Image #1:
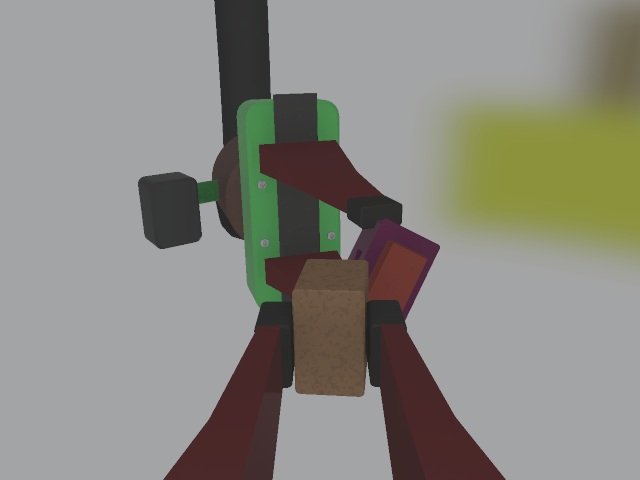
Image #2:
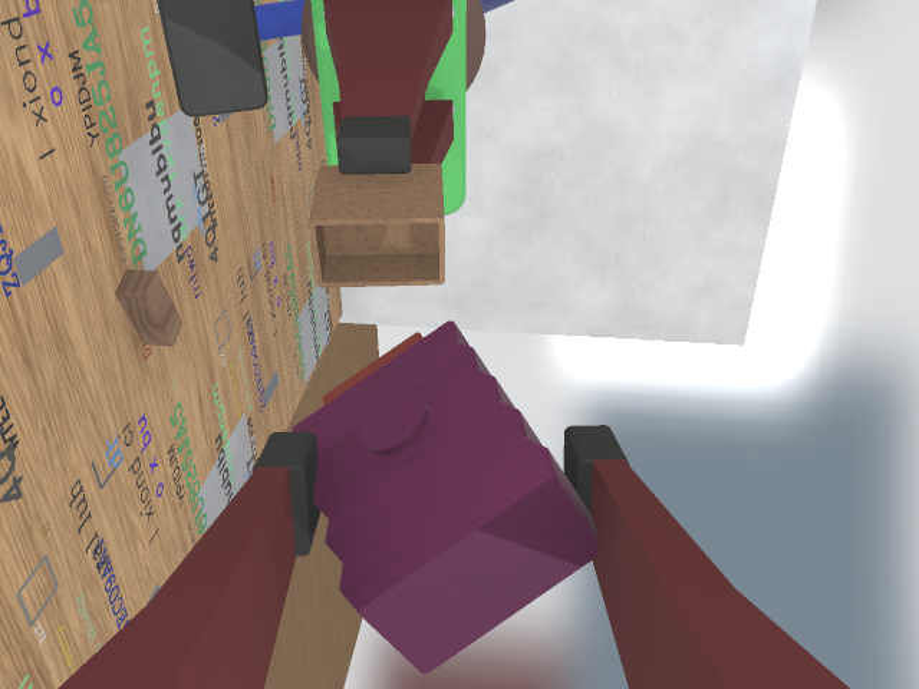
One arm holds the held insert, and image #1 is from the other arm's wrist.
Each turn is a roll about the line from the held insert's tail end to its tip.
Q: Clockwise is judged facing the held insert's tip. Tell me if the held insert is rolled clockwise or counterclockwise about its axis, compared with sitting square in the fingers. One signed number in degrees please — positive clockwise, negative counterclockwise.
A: +28.7
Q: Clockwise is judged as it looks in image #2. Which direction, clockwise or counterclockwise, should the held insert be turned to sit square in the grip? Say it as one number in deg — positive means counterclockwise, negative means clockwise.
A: -28.7
